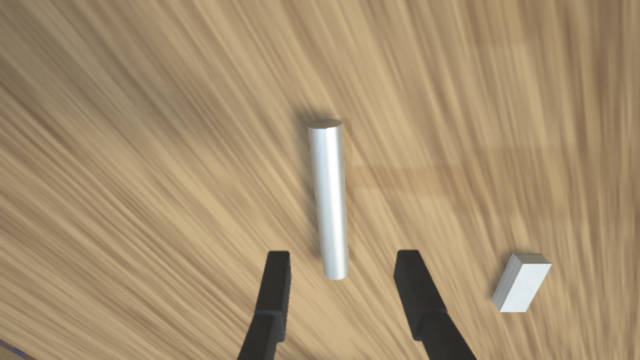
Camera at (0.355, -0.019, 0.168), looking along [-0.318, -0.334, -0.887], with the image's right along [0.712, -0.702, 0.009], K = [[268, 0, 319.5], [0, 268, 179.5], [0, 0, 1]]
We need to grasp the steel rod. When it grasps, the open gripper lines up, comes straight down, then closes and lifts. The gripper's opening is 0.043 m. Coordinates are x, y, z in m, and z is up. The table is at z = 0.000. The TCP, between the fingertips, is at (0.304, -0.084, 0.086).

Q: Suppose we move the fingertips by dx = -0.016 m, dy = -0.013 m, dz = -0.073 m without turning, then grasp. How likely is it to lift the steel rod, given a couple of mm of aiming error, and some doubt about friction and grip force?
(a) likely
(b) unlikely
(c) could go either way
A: c

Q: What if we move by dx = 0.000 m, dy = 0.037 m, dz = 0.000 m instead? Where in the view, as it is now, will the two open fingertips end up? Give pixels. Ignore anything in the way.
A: (216, 212) and (333, 211)

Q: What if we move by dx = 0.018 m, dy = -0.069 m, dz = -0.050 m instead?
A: (395, 249) and (462, 248)
